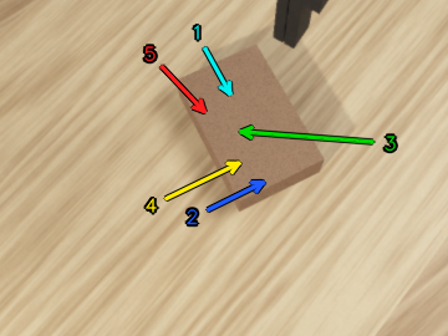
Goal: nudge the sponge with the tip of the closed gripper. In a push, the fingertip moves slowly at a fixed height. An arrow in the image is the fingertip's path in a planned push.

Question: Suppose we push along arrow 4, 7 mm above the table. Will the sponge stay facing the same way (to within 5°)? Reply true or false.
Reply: false
